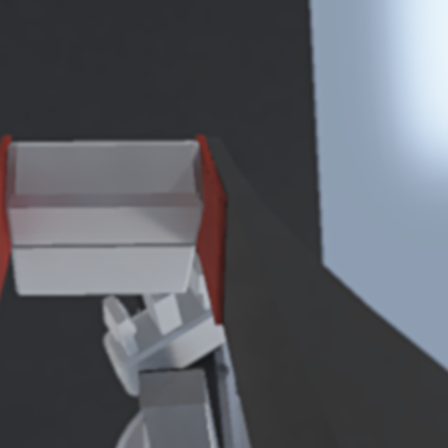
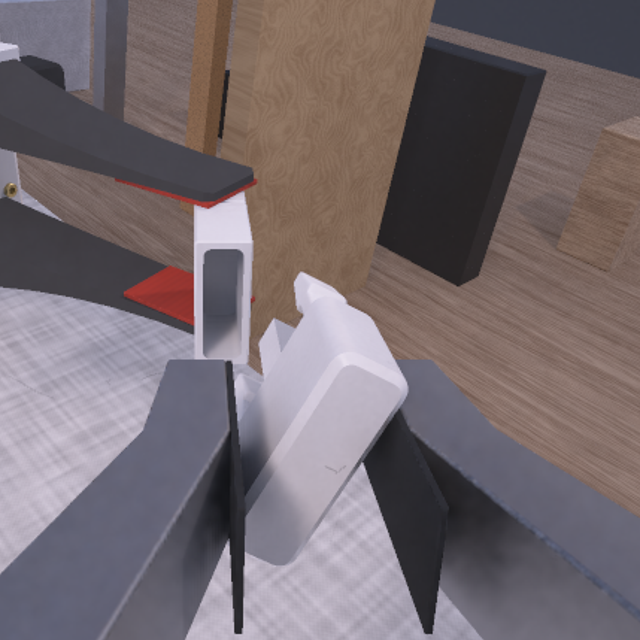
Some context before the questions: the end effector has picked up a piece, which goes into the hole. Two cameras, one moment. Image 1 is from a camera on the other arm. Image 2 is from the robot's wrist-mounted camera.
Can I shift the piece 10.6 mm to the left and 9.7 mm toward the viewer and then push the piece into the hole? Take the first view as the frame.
Not yet. Tilt the piece's back end 11° to the left, pivoting on its leading end. Twist it 27° anticlockwise, as seen from its back end. Then make that move, and slide it straight in.
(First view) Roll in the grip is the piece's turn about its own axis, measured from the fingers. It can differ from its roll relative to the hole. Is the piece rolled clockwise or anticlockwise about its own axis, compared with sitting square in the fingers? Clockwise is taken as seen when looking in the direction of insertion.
clockwise
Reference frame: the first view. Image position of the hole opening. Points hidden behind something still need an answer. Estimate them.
[101, 264]
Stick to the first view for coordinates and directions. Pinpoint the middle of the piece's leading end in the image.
[155, 285]
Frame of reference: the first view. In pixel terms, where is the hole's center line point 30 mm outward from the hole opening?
[99, 328]
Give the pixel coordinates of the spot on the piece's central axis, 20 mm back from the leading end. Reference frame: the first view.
[166, 324]
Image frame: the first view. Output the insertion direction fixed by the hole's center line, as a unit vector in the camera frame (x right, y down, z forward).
[0.02, -0.63, -0.77]
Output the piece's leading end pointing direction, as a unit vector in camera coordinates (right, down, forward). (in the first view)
[-0.17, -0.65, -0.75]
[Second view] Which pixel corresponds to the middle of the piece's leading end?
[283, 337]
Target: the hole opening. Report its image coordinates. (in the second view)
[222, 306]
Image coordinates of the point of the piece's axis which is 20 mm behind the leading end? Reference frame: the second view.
[297, 399]
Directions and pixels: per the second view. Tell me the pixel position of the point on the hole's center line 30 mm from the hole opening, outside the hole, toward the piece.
[230, 403]
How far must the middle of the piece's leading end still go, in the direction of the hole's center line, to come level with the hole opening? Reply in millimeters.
28.3 mm
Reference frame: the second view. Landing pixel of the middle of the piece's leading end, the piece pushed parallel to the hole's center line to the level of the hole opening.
[266, 254]
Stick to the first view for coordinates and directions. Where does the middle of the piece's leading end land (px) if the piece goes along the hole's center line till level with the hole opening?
[165, 221]
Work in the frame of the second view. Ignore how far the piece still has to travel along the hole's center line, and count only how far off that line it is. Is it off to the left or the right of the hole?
right
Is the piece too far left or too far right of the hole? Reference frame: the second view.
right
